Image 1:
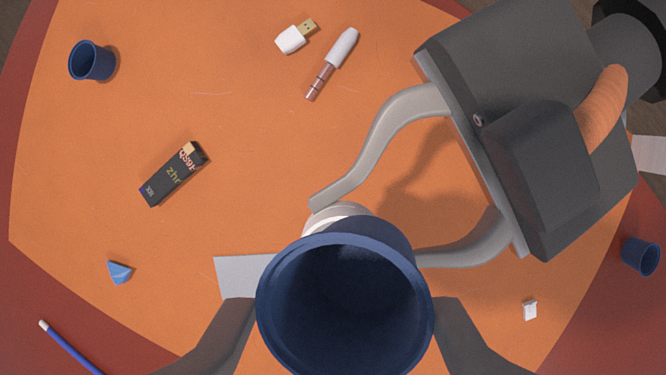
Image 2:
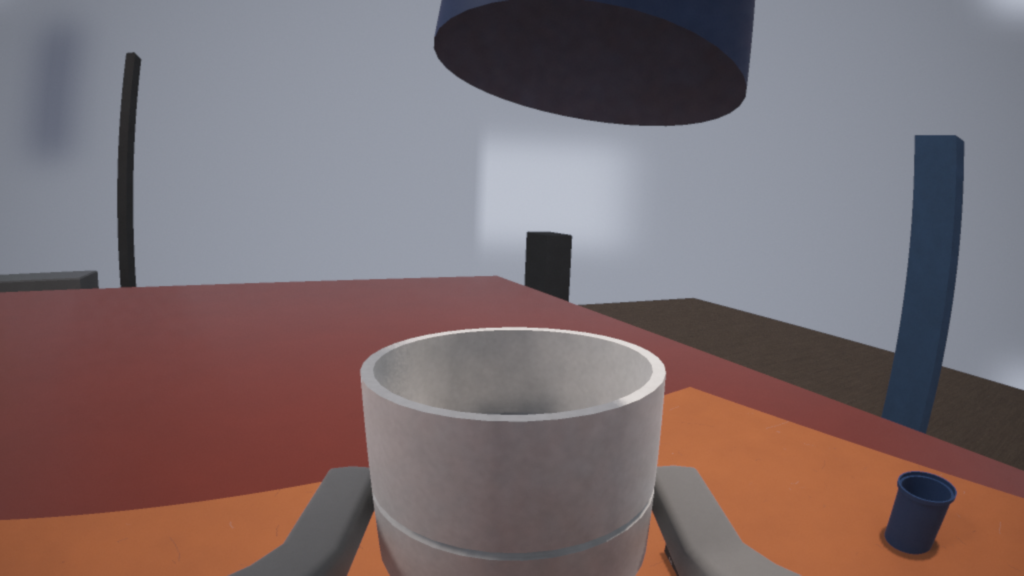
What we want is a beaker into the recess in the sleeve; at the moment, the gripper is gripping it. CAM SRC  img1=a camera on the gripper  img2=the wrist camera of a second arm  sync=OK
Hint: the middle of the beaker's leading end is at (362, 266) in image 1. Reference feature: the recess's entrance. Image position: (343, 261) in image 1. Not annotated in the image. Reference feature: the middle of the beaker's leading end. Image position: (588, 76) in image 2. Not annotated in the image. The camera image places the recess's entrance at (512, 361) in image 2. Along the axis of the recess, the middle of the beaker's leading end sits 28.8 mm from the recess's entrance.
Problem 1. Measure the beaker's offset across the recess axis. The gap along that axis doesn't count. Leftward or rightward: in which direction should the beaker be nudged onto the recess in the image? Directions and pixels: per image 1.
Leftward
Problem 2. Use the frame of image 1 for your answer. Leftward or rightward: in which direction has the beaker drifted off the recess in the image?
Rightward
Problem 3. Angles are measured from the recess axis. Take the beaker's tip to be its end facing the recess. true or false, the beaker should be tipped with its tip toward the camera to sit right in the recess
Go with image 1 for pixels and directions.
true
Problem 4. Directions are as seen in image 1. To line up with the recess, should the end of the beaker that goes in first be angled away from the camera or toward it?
toward
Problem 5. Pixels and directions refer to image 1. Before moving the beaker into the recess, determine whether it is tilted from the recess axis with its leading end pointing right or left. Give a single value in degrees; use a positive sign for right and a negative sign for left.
10
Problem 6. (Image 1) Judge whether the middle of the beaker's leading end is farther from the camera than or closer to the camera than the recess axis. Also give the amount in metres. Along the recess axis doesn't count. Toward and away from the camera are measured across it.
closer, 0.0106 m
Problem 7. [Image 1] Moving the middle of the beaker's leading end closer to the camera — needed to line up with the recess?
no
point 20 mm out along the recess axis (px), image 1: (343, 288)
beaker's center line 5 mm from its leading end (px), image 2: (596, 27)
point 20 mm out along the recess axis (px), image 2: (512, 178)
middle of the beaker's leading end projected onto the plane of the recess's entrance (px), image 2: (585, 392)
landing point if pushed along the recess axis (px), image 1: (357, 232)
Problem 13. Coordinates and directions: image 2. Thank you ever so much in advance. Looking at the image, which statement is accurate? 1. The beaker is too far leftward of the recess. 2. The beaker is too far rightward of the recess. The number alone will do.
2
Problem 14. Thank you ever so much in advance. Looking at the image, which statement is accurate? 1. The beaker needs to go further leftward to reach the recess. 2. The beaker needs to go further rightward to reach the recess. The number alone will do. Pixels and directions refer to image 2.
1
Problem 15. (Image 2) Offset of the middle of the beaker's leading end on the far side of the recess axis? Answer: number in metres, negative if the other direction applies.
-0.0095
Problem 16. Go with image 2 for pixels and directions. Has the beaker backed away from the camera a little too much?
No
